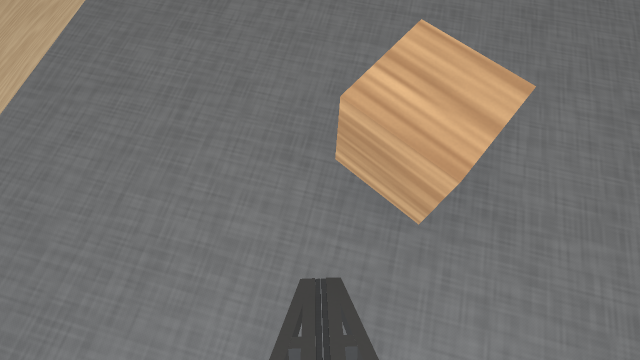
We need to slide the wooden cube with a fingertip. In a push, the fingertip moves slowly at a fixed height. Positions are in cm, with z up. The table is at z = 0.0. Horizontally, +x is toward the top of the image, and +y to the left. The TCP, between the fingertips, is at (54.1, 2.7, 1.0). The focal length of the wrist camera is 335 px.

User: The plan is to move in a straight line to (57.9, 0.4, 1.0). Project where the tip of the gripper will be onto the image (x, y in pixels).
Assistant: (387, 169)

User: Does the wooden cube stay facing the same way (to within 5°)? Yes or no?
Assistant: Yes
